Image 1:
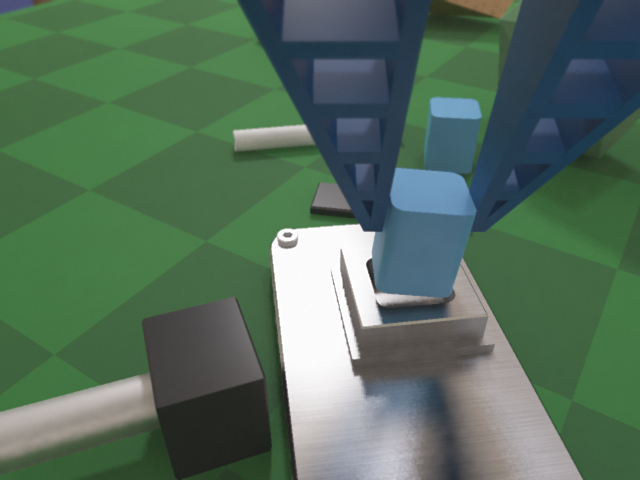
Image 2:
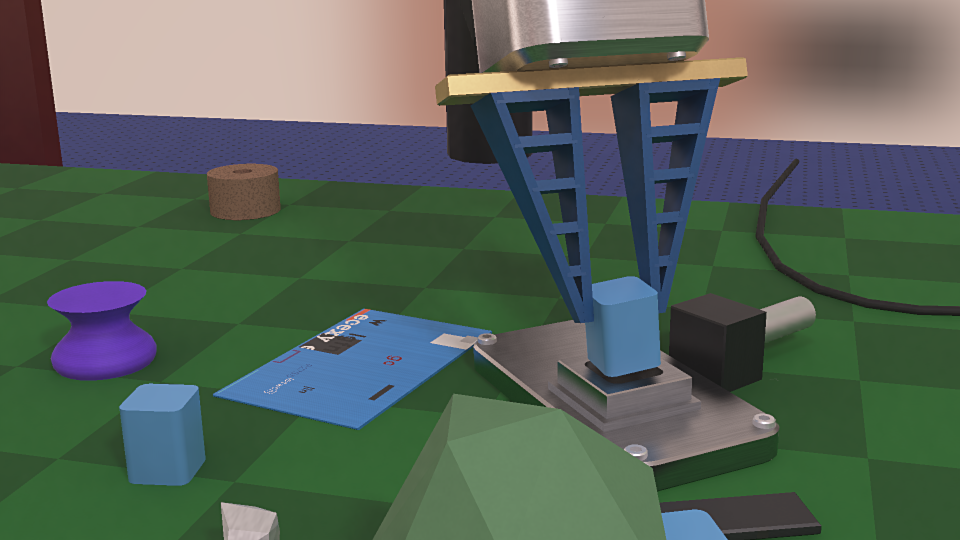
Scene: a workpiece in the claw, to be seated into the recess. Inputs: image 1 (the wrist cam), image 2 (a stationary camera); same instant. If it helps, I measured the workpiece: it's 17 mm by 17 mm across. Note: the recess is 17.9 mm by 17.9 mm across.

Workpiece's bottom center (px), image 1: (410, 270)
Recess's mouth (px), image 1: (409, 278)
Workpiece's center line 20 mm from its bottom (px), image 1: (428, 196)
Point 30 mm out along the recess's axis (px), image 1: (423, 164)
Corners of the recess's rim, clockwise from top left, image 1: (363, 257), (435, 251), (459, 301), (379, 309)
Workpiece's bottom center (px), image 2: (623, 360)
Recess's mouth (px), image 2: (623, 368)
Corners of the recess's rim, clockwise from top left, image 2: (580, 362), (633, 351), (667, 373), (613, 385)
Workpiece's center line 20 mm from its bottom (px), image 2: (619, 295)
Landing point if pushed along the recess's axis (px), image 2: (623, 368)
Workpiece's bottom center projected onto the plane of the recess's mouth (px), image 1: (409, 278)
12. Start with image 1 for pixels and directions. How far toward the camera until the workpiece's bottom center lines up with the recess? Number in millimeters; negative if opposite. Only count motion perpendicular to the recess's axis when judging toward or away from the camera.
0.0
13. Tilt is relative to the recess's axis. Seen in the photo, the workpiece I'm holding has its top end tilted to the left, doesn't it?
No
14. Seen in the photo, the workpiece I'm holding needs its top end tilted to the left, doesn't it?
Yes
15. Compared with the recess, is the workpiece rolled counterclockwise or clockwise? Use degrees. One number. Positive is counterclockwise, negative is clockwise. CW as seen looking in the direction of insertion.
-8
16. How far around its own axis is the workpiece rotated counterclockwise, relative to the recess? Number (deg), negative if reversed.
-8
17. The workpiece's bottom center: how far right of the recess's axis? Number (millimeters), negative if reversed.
0.0
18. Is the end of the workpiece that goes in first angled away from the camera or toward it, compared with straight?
toward
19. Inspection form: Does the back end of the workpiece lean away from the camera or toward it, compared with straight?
The back end leans 2° away from the camera.
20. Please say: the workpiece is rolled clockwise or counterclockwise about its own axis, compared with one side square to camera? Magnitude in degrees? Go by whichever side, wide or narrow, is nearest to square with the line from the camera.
Counterclockwise, 16°
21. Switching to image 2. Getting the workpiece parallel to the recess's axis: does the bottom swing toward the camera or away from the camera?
Toward
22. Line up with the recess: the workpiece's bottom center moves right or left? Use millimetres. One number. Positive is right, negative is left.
0.0
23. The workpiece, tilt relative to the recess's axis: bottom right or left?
Right
